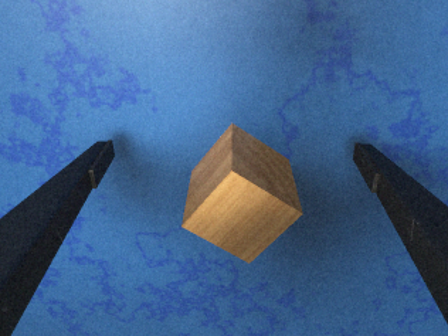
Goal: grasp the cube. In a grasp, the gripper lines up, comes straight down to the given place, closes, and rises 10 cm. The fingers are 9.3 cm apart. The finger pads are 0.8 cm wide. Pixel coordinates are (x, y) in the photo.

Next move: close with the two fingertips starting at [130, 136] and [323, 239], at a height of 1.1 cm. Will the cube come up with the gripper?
Yes.
